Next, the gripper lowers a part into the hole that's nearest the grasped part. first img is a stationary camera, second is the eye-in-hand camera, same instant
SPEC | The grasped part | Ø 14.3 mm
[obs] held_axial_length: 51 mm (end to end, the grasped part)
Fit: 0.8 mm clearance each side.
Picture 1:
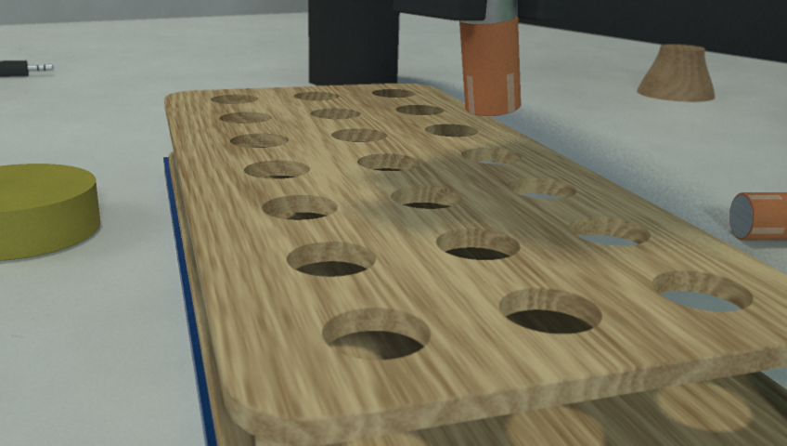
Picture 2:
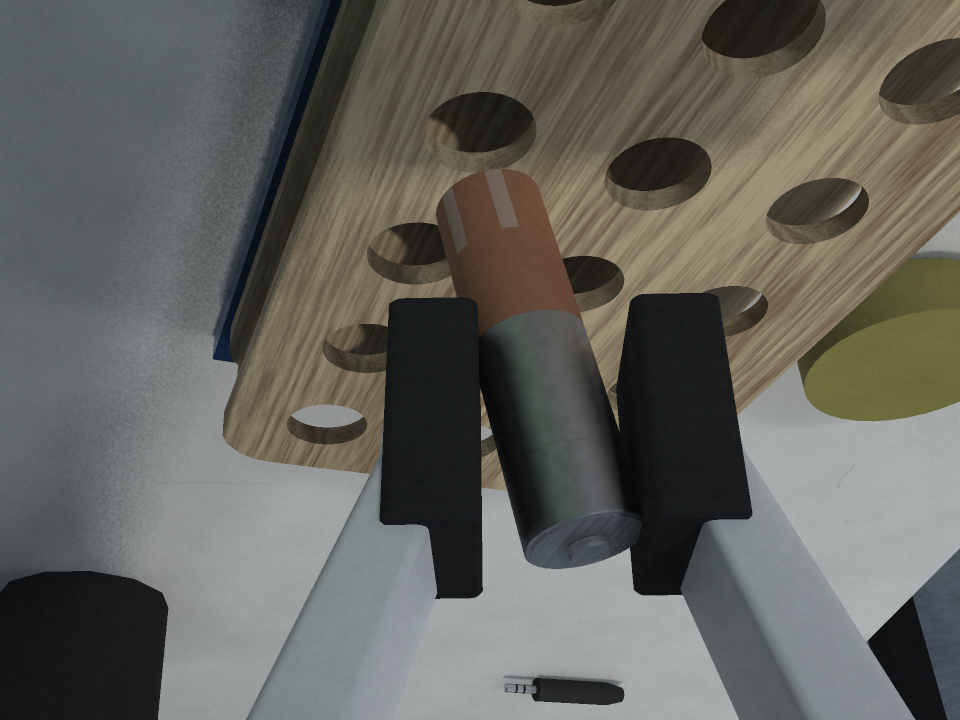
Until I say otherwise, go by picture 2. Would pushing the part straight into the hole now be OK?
Not yet. Swing the part's back end 9.3° left, pivoting on its tip. Then slide it straight in.
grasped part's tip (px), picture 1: (493, 107)
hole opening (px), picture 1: (491, 155)
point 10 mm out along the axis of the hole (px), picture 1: (493, 118)
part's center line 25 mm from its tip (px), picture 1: (488, 9)
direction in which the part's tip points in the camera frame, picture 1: [0.10, 0.89, 0.44]
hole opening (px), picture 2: (480, 134)
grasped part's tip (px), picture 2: (487, 204)
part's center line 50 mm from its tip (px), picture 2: (588, 543)
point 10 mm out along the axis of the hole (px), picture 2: (484, 187)
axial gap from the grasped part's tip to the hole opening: 12.6 mm
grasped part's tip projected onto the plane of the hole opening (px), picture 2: (482, 135)
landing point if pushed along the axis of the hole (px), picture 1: (489, 155)
